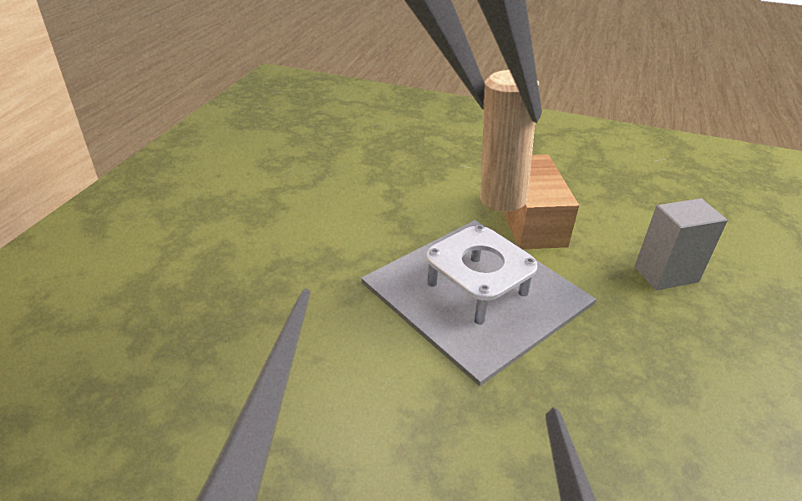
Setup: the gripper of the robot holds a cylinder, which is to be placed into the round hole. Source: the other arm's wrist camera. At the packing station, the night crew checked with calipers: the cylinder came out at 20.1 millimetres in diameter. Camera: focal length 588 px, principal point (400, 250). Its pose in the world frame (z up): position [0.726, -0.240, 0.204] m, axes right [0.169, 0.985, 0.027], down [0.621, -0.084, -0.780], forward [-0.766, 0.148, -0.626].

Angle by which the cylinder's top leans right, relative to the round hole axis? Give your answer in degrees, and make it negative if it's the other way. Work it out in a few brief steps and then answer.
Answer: Tip at (503, 202)
50 mm back along its center line: (511, 89)
If it were straight, that would be at (521, 92)
The difference has a component of 10.7 px left
At about 2.66 px/mm, that's 10.7 / 2.66 = 4.0 mm
Its top leans asin(4.0 / 50) = 5° that way, so its tip points right
Final answer: -5

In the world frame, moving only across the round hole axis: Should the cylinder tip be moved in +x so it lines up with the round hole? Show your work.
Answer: Move right ≈ -5.2 mm, along [0.37, 0.93, 0.00]
Move away from the camera ≈ 7.8 mm, along [-0.93, 0.37, 0.00]
x: -5.2 × 0.37 + 7.8 × -0.93 = -9.2 mm
Final answer: no

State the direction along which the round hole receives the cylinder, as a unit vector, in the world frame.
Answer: [0.00, 0.00, -1.00]

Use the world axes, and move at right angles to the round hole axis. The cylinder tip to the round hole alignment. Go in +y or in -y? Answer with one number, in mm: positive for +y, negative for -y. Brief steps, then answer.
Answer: Move right ≈ -5.2 mm, along [0.37, 0.93, 0.00]
Move away from the camera ≈ 7.8 mm, along [-0.93, 0.37, 0.00]
y: -5.2 × 0.93 + 7.8 × 0.37 = -2.0 mm
Final answer: -2.0

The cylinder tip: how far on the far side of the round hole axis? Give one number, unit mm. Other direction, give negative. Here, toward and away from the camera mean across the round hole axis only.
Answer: -7.8

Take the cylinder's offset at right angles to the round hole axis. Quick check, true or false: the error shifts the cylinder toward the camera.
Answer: True

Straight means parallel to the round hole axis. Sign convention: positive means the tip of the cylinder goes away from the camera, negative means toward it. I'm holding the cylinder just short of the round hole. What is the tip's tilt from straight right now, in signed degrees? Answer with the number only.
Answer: -2

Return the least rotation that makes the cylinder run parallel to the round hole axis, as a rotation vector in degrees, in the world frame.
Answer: [-4, 4, 0]

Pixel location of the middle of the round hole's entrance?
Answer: (483, 258)

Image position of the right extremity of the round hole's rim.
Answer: (504, 262)

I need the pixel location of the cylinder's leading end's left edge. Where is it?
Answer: (484, 200)

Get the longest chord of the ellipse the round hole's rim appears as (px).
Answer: 43

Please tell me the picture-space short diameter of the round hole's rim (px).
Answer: 27

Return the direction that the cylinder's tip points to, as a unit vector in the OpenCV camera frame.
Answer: [0.04, 0.81, 0.58]

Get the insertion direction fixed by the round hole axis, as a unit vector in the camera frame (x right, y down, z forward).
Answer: [-0.03, 0.78, 0.63]

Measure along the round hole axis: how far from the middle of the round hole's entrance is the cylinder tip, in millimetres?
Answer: 39.2 mm

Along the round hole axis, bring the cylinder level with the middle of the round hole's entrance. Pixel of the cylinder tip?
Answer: (492, 270)
